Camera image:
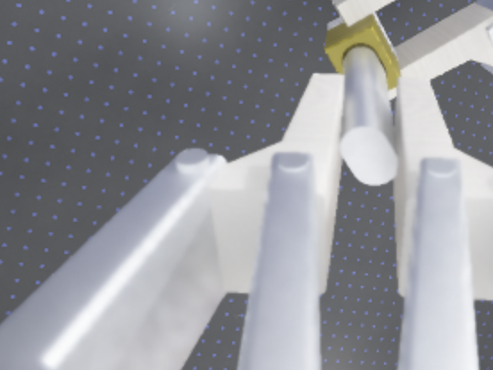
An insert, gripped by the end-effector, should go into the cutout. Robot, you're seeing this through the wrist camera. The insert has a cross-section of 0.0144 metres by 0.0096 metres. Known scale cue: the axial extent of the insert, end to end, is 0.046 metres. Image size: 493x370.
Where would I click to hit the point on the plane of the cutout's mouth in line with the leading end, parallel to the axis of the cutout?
x=365, y=68

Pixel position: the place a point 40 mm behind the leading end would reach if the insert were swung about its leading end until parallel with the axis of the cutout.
x=368, y=141

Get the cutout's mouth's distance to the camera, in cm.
14.1 cm

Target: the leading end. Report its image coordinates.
x=365, y=70

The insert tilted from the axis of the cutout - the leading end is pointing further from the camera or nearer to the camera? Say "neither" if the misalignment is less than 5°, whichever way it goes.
neither

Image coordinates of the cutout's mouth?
x=364, y=67

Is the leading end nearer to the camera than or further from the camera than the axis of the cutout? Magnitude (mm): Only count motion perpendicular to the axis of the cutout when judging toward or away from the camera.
Further, 0.2 mm

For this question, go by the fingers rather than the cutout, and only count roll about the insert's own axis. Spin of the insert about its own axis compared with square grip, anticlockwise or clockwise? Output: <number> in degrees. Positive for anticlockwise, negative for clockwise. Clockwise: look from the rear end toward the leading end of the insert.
+30

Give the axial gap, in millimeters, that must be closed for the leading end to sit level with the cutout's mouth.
1.1 mm

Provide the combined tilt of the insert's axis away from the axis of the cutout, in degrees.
0°
